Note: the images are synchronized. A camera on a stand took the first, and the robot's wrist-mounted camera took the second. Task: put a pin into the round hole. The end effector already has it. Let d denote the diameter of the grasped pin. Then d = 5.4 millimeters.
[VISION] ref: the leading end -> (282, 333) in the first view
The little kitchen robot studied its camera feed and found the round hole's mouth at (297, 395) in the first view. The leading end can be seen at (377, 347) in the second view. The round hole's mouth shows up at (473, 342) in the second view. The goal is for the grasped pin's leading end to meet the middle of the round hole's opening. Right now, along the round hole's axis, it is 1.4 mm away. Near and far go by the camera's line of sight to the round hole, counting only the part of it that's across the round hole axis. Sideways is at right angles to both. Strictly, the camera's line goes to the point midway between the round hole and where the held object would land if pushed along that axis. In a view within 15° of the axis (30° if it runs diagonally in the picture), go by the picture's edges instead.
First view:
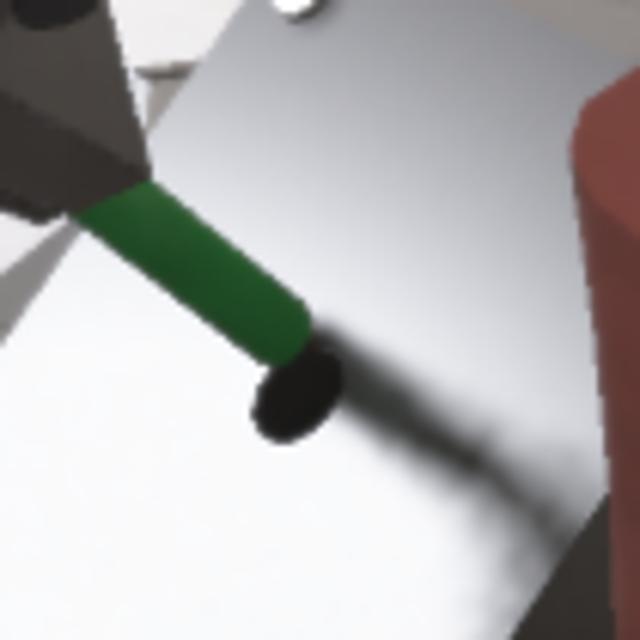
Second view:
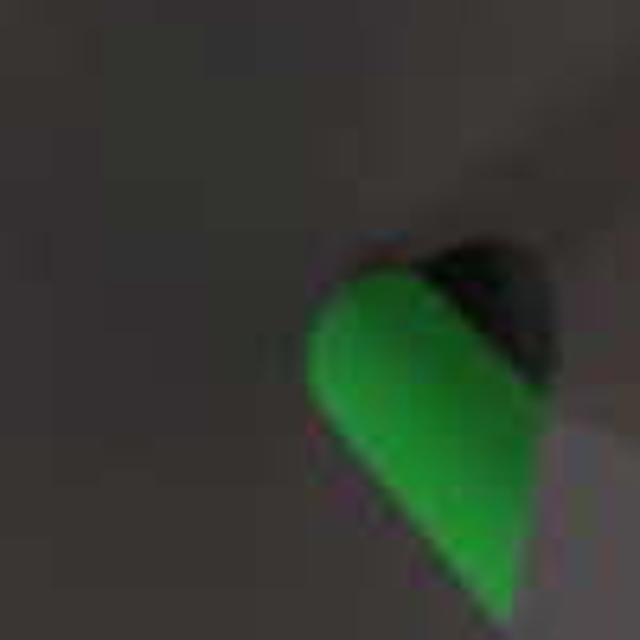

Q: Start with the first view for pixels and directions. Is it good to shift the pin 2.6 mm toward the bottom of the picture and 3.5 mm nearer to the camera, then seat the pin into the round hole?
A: Yes. It's already straight, so go ahead.
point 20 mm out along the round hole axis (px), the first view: (124, 254)
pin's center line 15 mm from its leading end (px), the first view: (154, 232)
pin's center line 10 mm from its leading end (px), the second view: (472, 450)
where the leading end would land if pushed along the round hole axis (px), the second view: (366, 334)
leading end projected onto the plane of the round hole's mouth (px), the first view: (293, 343)
